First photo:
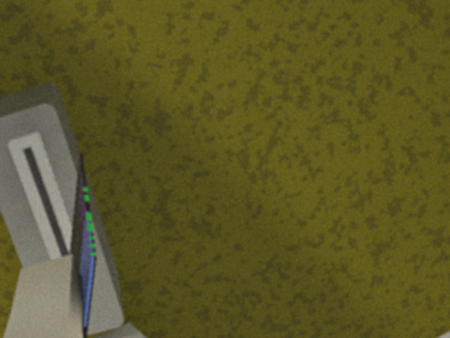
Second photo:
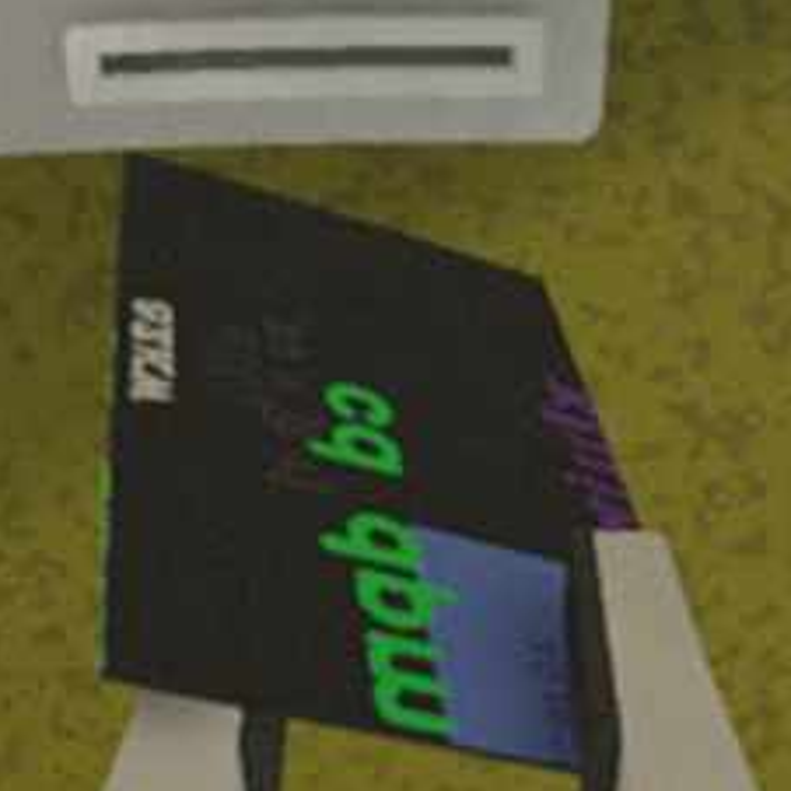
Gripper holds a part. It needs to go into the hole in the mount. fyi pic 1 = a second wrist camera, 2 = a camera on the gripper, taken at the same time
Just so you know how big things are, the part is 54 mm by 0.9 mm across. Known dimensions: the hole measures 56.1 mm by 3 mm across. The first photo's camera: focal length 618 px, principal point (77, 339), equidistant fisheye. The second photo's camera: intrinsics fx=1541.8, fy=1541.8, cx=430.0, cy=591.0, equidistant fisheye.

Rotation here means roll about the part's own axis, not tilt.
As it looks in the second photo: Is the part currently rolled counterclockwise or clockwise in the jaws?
clockwise
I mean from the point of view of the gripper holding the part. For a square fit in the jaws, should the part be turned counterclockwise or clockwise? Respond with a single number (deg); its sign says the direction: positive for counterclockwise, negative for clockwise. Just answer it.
24
